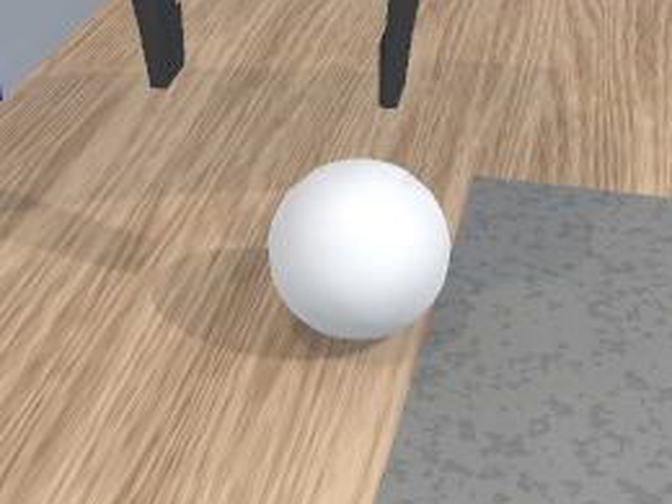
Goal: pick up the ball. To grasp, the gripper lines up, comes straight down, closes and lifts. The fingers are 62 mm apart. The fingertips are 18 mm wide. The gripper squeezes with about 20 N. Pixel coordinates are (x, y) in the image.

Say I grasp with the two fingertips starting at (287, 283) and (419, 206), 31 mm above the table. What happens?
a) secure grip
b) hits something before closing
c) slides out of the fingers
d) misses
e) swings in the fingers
a
